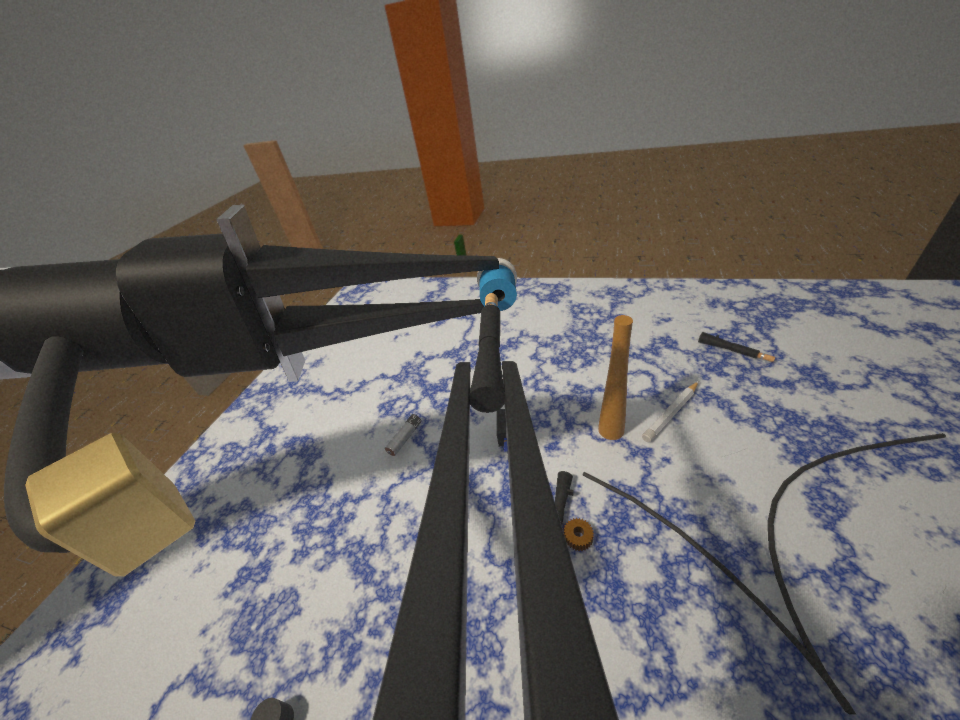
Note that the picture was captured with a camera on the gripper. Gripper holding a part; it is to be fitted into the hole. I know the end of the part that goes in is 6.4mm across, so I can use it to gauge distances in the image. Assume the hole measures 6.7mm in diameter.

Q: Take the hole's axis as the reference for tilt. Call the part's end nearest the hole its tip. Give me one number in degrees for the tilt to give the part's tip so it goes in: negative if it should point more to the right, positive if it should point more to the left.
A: +3°
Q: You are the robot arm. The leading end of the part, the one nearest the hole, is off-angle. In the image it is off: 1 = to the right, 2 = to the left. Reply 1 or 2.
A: 1
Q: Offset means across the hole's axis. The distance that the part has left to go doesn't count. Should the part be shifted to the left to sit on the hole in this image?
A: No
